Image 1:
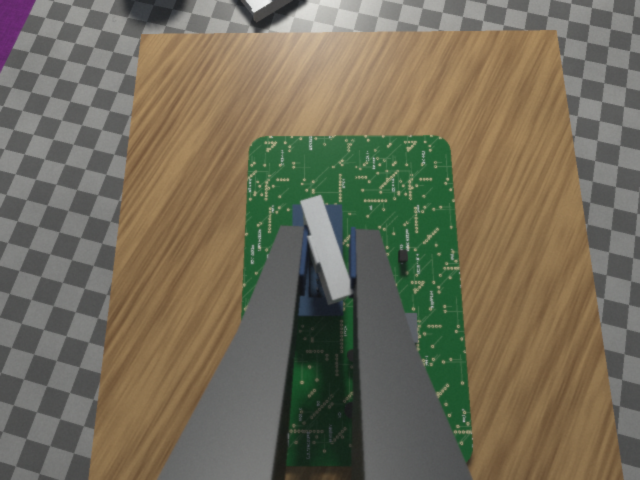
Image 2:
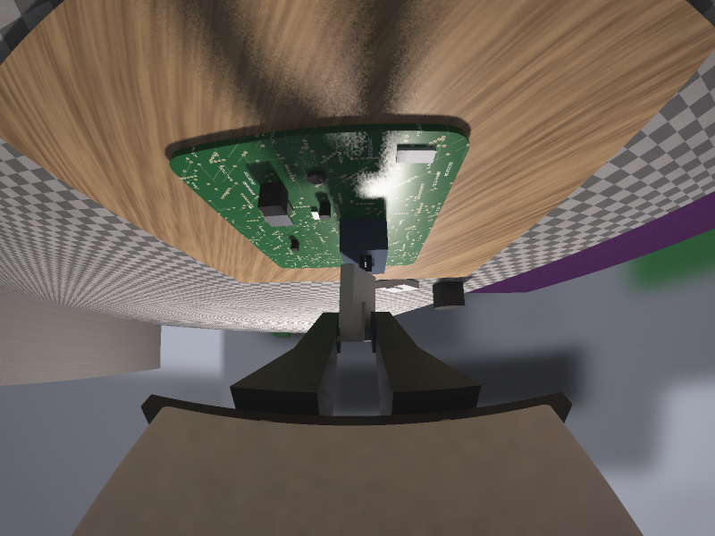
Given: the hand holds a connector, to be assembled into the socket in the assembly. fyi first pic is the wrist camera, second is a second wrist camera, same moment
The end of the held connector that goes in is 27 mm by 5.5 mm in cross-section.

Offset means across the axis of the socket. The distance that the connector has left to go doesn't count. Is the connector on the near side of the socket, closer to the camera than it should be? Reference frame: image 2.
Yes
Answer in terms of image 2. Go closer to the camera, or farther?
Farther.
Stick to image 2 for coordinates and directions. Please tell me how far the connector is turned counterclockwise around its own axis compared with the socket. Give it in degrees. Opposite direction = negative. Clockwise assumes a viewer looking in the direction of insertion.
18
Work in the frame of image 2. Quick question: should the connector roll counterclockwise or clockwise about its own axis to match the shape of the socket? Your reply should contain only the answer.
Clockwise
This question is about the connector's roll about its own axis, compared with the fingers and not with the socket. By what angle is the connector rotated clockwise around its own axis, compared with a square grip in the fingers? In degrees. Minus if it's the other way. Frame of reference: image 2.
-21
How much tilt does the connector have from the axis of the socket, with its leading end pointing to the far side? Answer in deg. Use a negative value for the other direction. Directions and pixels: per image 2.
-2
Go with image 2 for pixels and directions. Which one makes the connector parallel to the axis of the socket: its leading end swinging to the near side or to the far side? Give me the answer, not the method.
Far side
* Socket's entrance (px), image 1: (317, 258)
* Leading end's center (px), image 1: (323, 264)
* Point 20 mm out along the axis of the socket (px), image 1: (315, 247)
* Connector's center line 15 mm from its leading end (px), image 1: (324, 255)
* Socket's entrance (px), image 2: (365, 264)
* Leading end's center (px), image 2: (359, 270)
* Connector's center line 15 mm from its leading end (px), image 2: (358, 306)
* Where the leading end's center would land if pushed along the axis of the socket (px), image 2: (359, 262)
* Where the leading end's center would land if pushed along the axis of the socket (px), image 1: (323, 265)
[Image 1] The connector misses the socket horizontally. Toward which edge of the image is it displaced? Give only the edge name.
right
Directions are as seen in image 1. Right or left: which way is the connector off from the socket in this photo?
It's off to the right.
